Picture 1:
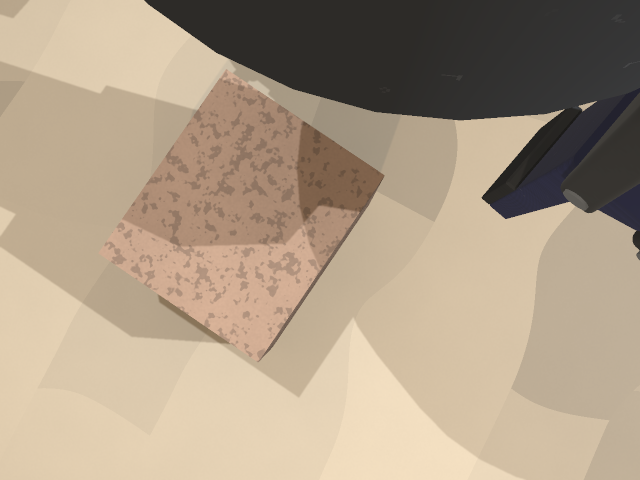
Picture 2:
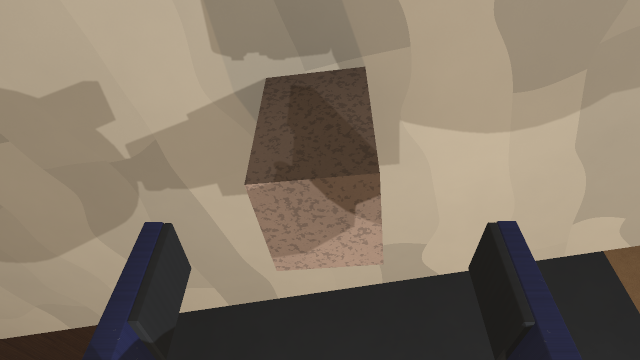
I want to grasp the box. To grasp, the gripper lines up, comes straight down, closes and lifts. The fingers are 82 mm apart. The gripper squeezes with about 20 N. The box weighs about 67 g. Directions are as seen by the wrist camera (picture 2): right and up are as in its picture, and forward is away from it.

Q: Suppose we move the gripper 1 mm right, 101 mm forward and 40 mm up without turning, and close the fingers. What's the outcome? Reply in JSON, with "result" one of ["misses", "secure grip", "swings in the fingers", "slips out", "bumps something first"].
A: {"result": "secure grip"}

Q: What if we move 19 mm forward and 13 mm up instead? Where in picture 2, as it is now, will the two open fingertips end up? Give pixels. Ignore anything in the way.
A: (202, 196) and (454, 195)

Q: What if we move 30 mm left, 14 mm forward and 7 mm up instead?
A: (103, 216) and (362, 215)

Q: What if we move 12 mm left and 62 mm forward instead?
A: (203, 222) and (392, 222)

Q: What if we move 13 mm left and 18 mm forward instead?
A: (162, 237) and (414, 236)

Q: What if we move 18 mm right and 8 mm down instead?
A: (247, 273) and (542, 273)

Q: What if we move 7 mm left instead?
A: (157, 246) and (451, 245)

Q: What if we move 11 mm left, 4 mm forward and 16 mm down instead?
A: (150, 299) and (432, 299)
